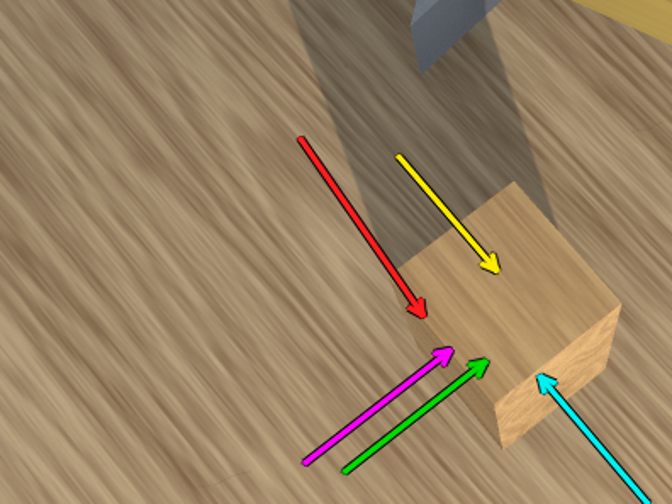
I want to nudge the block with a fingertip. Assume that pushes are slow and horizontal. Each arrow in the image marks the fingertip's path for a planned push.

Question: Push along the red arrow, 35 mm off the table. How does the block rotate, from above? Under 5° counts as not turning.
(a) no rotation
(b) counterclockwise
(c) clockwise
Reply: b
